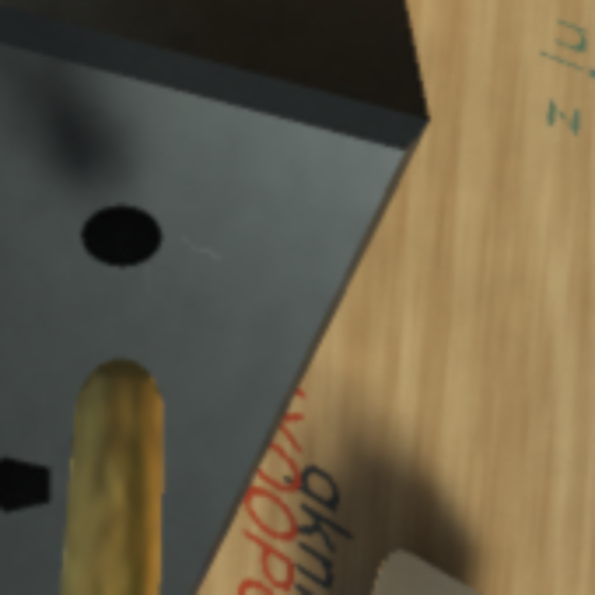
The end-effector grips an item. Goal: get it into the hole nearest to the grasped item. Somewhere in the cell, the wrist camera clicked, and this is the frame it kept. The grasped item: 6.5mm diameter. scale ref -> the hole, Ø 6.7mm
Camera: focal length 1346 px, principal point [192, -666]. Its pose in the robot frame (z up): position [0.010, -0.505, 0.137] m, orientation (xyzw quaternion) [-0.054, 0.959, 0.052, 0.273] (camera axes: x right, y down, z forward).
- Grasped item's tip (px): [121, 369]
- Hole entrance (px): [121, 236]
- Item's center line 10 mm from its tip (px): [113, 520]
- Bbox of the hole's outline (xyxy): [81, 205, 162, 266]
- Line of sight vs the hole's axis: 51 degrees
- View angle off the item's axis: 54 degrees
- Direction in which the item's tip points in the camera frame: [0.00, -0.29, 0.96]
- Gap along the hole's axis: 0.0104 m
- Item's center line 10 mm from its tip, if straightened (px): [113, 520]
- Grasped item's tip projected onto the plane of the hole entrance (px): [127, 239]

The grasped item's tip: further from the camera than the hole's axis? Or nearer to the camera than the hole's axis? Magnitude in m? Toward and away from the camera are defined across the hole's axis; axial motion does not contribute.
0.0003 m further

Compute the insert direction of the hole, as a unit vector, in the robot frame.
[0.53, -0.16, -0.83]

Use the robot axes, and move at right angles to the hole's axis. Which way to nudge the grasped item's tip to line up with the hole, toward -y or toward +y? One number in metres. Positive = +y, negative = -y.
-0.0003

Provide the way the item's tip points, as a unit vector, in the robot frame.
[0.53, -0.16, -0.83]
